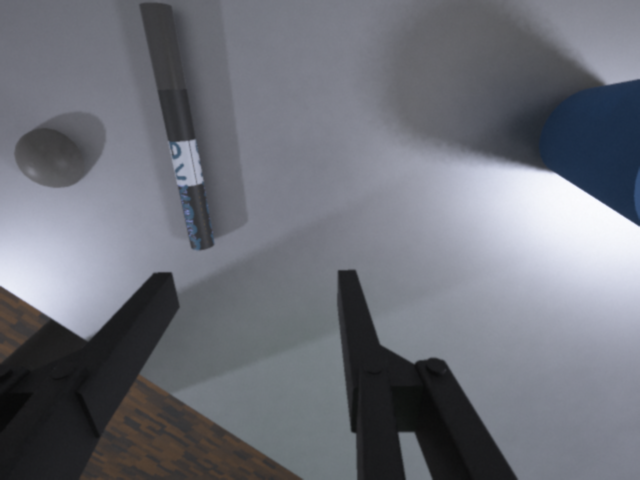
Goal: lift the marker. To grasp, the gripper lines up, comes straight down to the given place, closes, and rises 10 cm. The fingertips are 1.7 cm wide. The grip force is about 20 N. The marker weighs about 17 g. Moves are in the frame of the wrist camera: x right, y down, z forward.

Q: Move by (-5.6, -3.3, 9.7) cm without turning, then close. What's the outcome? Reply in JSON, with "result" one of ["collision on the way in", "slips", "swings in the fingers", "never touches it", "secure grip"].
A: {"result": "secure grip"}

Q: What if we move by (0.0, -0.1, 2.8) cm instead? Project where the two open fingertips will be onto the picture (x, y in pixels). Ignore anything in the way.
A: (202, 279) and (334, 277)

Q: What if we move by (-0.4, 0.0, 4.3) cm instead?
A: (205, 277) and (325, 276)

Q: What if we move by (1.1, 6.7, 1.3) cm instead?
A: (214, 442) and (360, 439)

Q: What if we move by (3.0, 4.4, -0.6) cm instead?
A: (250, 411) and (419, 408)
